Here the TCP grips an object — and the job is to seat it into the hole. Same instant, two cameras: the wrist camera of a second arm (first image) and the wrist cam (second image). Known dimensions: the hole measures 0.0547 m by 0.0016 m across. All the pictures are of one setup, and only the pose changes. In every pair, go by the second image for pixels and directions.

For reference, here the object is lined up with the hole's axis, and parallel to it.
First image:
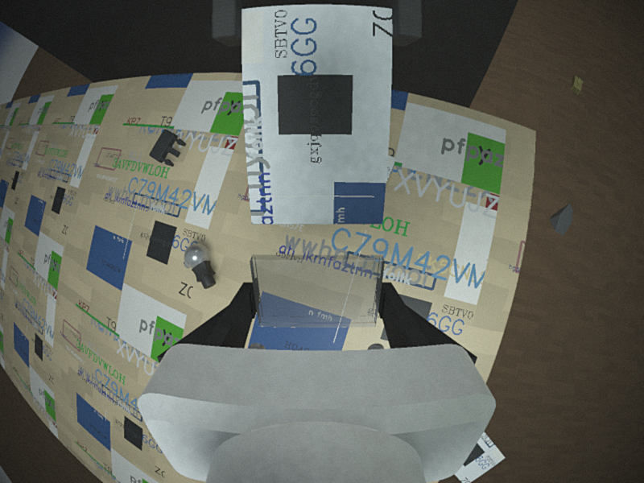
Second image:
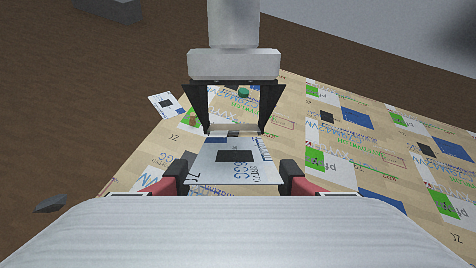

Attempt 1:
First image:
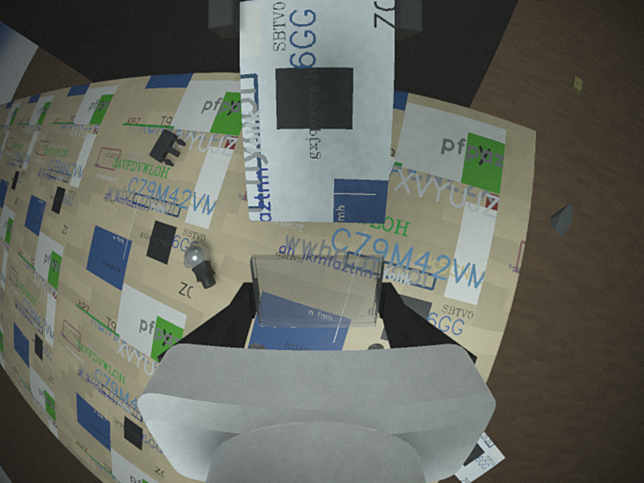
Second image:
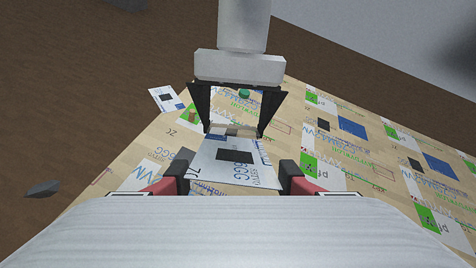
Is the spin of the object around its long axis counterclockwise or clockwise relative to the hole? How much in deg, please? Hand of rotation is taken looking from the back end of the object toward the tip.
Clockwise, 2.9 degrees
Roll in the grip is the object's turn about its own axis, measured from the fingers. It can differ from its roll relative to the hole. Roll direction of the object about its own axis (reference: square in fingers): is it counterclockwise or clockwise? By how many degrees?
Clockwise, 8.0 degrees

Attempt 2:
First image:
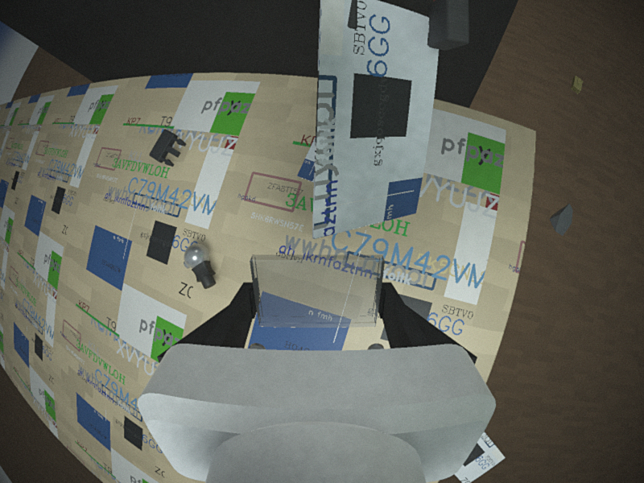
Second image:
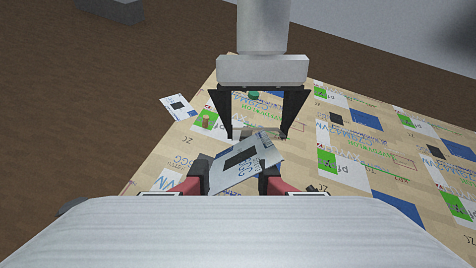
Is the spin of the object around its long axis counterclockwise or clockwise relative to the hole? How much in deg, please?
Counterclockwise, 29.6 degrees
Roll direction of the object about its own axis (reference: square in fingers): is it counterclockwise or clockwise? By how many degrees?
Counterclockwise, 29.6 degrees

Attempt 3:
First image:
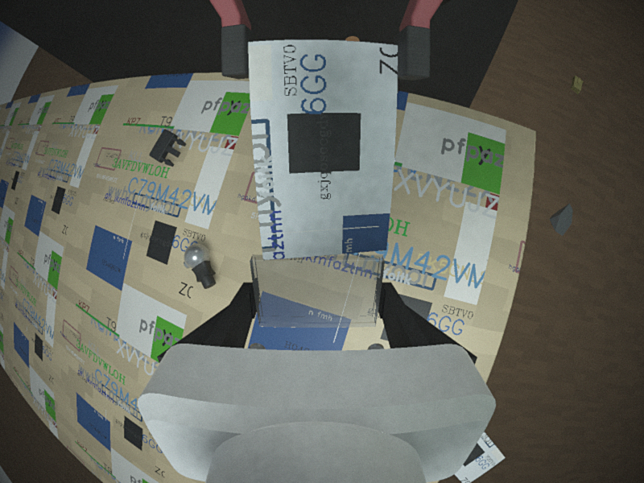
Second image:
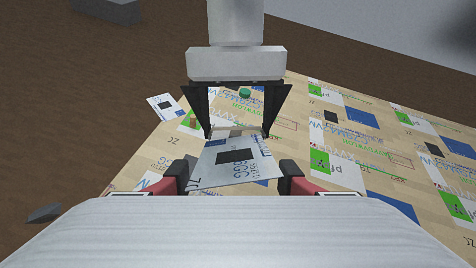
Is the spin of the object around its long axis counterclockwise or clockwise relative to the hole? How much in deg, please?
Counterclockwise, 8.2 degrees
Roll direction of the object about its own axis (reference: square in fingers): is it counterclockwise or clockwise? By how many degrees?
Counterclockwise, 9.0 degrees

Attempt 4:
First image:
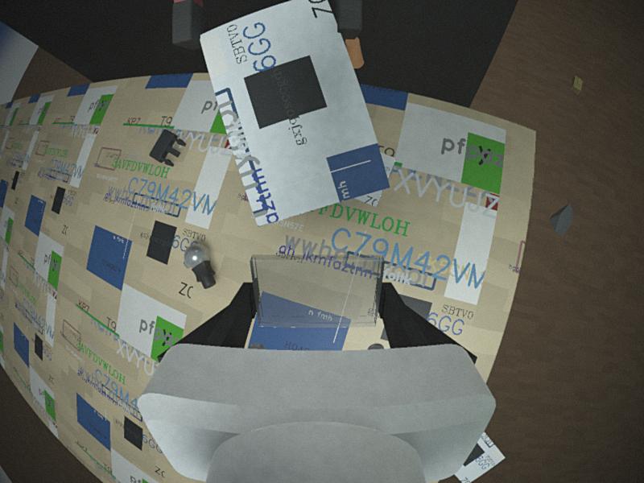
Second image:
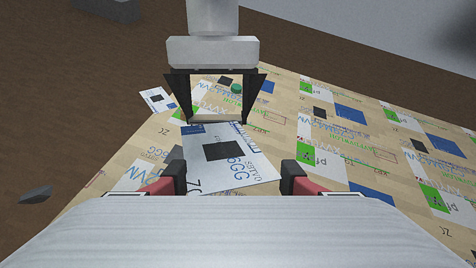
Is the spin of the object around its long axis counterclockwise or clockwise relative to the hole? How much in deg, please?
0.0 degrees
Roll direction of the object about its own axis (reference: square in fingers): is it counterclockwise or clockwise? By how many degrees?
Clockwise, 1.9 degrees
